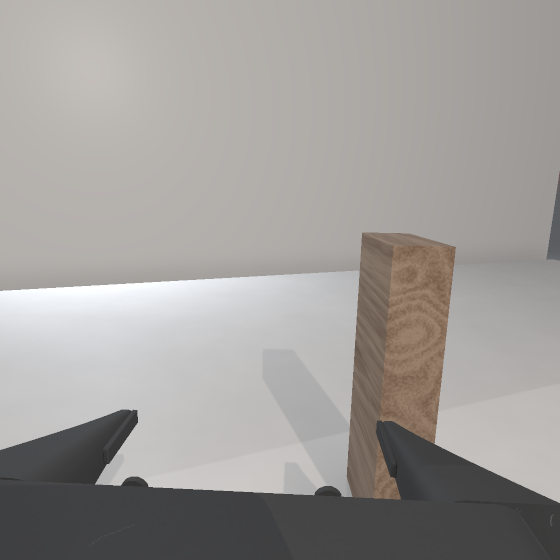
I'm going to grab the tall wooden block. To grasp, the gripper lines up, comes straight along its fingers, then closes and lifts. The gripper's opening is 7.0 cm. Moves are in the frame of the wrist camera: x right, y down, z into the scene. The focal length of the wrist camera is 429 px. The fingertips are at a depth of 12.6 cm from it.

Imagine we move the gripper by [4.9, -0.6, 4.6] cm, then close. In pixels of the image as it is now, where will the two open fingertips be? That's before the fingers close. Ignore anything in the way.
[297, 365] and [473, 372]

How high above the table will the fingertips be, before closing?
6.1 cm

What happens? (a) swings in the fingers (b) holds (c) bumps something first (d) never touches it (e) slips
b
